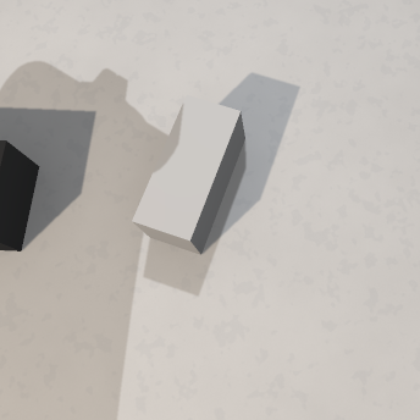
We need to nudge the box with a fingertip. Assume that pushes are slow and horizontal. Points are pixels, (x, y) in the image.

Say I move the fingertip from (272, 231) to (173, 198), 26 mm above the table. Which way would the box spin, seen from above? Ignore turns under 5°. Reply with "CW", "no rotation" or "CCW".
CW
